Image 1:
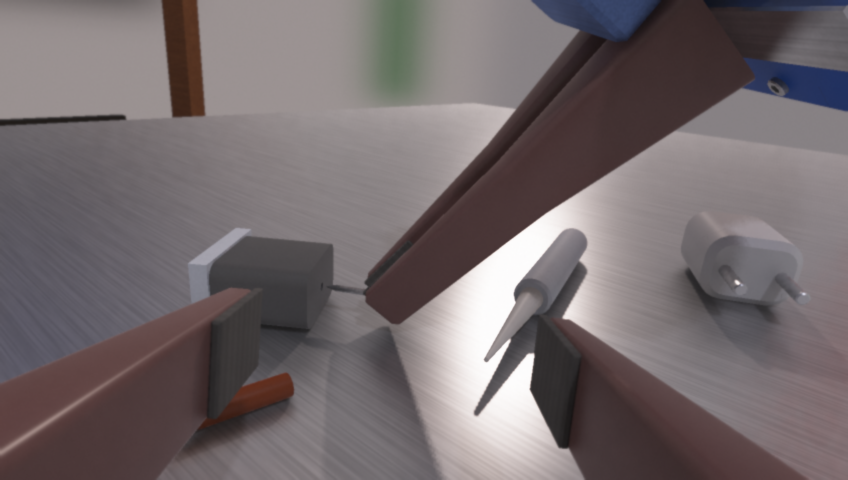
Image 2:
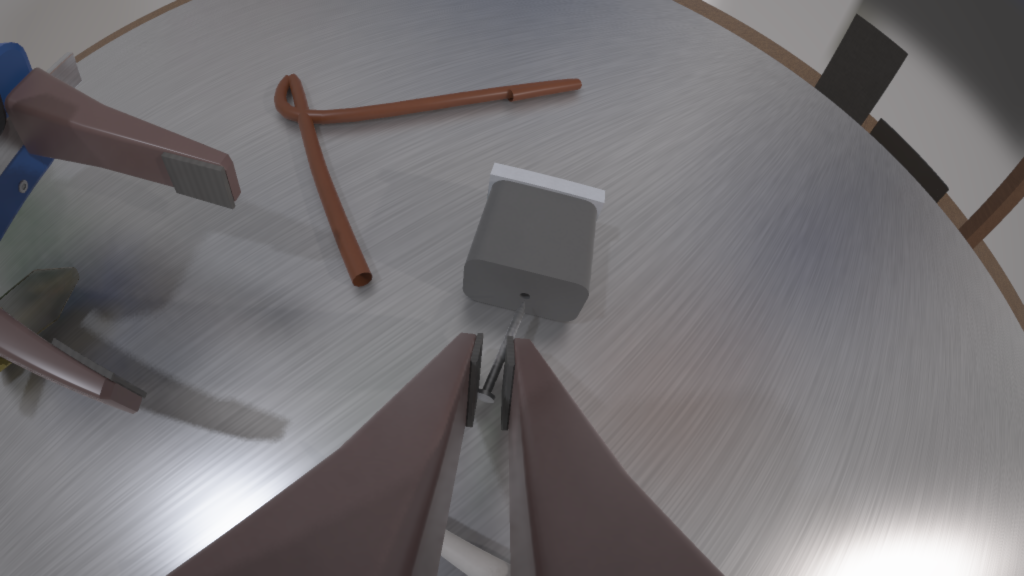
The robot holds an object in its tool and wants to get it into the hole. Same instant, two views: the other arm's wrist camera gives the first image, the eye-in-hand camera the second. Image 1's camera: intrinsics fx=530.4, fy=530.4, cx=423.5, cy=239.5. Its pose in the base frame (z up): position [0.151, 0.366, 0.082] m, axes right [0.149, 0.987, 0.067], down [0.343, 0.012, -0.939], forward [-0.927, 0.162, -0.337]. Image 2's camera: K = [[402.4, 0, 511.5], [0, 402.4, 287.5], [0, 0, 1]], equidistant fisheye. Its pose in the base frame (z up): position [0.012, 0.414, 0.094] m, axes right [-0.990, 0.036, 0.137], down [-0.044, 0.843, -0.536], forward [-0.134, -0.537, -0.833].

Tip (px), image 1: (326, 286)
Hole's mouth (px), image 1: (321, 286)
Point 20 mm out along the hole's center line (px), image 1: (384, 292)
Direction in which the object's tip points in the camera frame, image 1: [-0.97, -0.12, 0.21]
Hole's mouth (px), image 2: (525, 296)
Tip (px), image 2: (524, 301)
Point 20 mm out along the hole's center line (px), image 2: (509, 367)
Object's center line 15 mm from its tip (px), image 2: (503, 350)
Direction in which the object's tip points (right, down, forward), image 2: [0.34, -0.75, 0.57]
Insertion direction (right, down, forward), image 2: [0.20, -0.81, 0.55]
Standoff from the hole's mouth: 2 mm
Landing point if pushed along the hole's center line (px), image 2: (525, 295)
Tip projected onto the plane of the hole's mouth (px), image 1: (322, 286)

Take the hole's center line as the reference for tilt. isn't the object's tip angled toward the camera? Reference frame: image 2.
no

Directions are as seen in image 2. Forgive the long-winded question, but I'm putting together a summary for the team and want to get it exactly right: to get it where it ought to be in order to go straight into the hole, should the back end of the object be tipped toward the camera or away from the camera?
Away

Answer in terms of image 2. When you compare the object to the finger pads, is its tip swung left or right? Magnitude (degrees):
16 degrees right

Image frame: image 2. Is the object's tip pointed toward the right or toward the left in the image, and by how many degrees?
Toward the right, 9°

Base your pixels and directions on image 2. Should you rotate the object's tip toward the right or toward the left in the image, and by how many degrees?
Toward the left, 9°

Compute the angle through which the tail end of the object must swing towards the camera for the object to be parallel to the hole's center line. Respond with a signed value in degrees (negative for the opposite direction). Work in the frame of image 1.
-8

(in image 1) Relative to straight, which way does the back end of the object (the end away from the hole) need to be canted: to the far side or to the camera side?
Far side
